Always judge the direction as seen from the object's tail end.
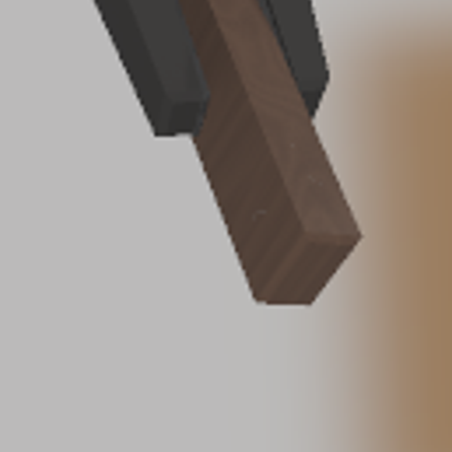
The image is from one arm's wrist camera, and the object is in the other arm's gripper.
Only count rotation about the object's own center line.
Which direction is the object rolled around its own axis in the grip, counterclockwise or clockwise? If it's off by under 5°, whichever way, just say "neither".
counterclockwise
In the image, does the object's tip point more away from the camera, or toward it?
toward
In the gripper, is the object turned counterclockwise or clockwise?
counterclockwise
